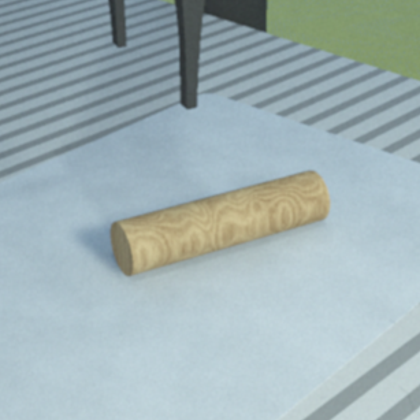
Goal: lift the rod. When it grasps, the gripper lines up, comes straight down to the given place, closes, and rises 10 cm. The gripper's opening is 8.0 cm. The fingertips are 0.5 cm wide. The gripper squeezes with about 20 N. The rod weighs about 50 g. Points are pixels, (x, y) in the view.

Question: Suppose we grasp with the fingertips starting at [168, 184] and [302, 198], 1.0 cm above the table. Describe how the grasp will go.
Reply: A finger hits the rod on the way in.
